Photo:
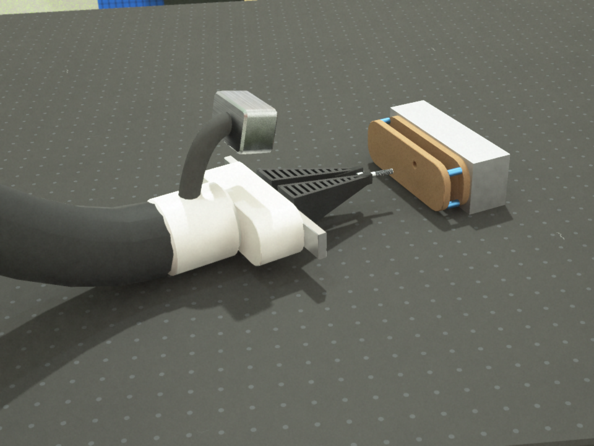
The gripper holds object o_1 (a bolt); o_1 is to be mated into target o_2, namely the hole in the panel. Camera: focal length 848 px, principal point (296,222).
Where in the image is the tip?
(392,171)
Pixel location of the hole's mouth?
(414,164)
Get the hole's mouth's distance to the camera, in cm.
61.4 cm
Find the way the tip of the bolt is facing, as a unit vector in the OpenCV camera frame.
[0.95, -0.19, 0.25]
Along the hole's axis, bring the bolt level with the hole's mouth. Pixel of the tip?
(415,165)
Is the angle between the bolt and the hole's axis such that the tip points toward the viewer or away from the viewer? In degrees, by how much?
Toward, 6 degrees
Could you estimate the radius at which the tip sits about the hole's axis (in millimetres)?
0.9 mm
